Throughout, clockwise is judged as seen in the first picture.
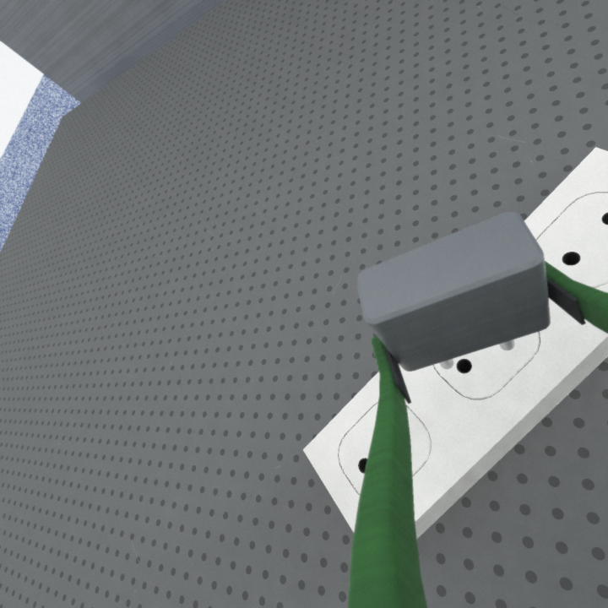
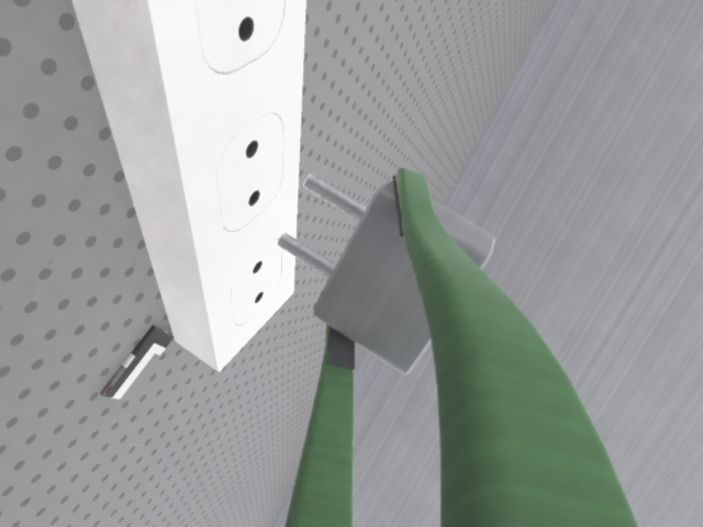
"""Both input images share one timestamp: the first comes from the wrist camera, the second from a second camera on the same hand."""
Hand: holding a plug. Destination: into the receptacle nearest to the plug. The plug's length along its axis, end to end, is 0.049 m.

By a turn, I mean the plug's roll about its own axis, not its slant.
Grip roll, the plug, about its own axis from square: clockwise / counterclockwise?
clockwise
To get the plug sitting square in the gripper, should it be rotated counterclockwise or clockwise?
counterclockwise
